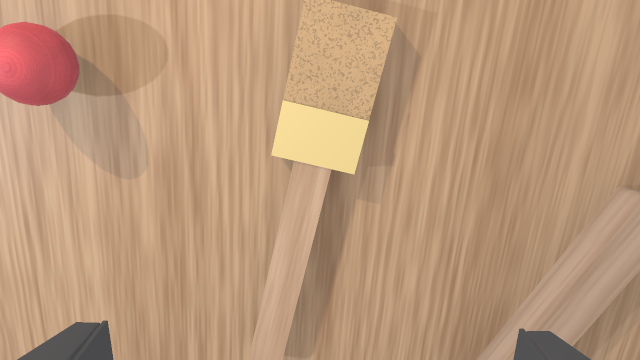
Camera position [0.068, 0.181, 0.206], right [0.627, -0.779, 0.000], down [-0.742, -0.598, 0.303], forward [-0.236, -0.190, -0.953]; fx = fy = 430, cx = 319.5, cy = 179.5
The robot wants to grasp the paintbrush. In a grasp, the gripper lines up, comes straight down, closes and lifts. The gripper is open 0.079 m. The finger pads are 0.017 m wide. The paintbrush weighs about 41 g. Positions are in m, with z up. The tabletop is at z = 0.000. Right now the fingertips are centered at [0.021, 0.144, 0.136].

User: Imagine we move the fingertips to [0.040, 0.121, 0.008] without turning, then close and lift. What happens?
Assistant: A finger hits the paintbrush on the way in.
